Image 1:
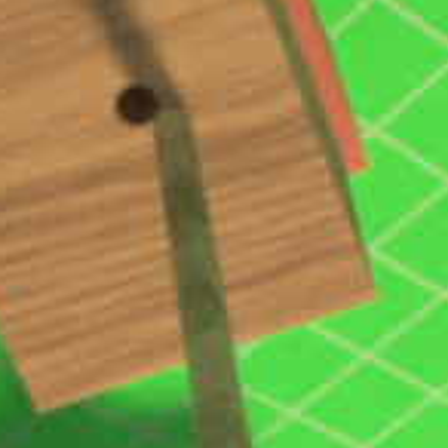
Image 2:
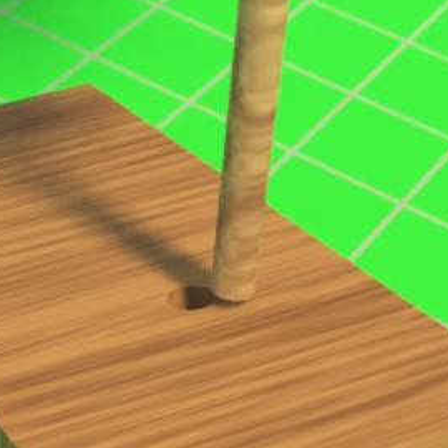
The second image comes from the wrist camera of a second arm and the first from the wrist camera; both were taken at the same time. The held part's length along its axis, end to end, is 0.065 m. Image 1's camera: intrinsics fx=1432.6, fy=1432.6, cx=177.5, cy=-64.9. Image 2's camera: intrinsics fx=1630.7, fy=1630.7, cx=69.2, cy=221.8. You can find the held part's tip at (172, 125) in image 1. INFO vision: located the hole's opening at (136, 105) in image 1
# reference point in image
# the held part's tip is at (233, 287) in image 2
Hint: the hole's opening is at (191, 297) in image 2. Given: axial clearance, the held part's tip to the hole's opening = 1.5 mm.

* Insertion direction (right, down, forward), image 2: [0.07, 0.90, 0.44]
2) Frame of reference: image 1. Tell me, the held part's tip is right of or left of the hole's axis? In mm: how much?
Right, 3.6 mm
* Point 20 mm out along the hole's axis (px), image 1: (131, 202)
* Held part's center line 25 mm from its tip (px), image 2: (259, 37)
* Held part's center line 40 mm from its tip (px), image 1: (222, 429)
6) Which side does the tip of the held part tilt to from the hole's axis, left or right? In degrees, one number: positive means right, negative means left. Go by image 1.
-5
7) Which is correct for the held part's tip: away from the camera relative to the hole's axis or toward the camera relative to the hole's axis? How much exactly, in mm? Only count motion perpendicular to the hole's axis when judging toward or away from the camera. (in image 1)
Away, 1.4 mm
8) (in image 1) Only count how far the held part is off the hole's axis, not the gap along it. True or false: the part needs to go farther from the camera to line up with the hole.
False
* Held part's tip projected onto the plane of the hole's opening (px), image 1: (172, 119)
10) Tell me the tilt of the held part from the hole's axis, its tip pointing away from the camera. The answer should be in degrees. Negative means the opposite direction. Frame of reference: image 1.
-9
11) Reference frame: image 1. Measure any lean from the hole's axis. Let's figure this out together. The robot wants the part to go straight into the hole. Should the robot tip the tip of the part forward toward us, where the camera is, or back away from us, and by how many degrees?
Back away from us, 9 degrees.
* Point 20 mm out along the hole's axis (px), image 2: (181, 90)
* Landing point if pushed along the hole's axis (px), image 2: (233, 301)
